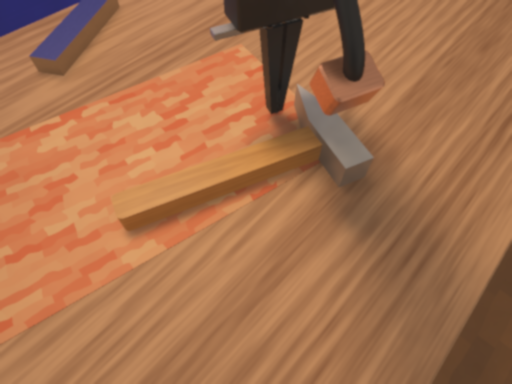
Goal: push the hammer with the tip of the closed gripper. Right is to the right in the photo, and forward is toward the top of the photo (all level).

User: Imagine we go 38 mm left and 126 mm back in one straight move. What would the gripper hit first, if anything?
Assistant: The hammer
